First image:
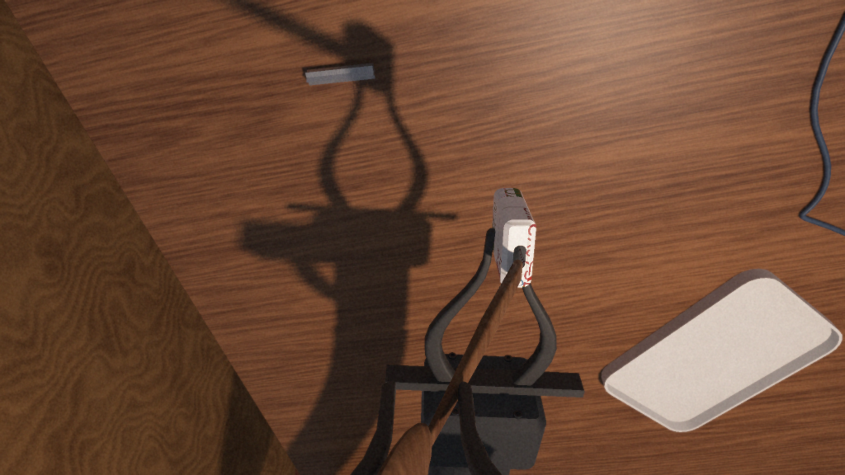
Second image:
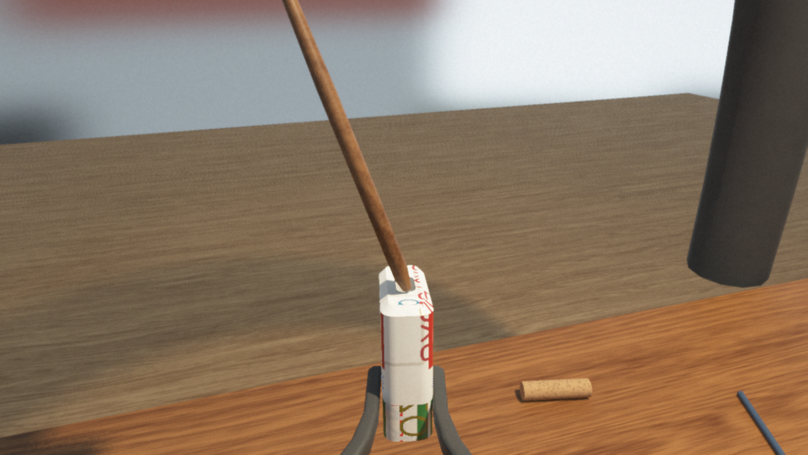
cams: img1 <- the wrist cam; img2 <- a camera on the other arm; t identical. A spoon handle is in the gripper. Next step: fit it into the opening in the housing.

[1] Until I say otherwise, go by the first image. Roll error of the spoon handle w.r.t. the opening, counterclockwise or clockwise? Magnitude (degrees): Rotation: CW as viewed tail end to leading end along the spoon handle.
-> 0 degrees
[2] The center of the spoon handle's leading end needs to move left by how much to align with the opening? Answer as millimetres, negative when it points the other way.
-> -1.3
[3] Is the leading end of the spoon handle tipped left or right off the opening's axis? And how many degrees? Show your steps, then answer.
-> Leading end at (519, 267)
50 mm back along its center line: (489, 323)
If it were straight, that would be at (542, 341)
The difference has a component of 44.7 px left
At about 2.99 px/mm, that's 44.7 / 2.99 = 14.9 mm
Its tail end leans asin(14.9 / 50) = 17° that way, so its leading end points right
So: right, 17 degrees
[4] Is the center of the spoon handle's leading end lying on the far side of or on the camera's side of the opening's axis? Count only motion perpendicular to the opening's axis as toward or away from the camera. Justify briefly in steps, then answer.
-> The first image: leading end at (519, 267), opening at (519, 257)
The second image: leading end at (406, 287), opening at (405, 283)
Let g be the gap along the axis, d the offset away from the first image's camera, and s the offset to the right in the first image
s ≈ -1.3 mm
In the first image it looks 3.9 mm out along the axis: 0.5 g + 0.87 d + 0.01 s = 3.9
In the second image it looks -0.9 mm out along the axis: 0.93 g - 0.35 d + 0.15 s = -0.9
Solving: g = 0.8 mm, d = 4.1 mm
So: far side
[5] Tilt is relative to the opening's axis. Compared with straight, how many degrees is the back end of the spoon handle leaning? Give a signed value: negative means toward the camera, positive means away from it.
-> -13°
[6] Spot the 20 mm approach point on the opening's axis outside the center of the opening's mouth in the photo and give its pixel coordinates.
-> (527, 282)
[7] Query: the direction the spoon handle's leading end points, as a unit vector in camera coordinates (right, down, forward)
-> [0.36, -0.32, 0.88]
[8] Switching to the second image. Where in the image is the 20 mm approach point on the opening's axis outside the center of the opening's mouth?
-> (404, 213)
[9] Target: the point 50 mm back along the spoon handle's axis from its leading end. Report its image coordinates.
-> (333, 107)
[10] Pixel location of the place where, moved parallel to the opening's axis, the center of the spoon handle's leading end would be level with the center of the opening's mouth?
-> (406, 289)
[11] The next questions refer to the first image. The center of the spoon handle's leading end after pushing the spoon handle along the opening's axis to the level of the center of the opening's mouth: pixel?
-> (519, 266)
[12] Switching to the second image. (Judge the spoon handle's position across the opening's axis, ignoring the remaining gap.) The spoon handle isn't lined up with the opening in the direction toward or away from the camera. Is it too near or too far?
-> Too near
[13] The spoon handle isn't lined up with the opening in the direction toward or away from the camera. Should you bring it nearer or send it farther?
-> Farther
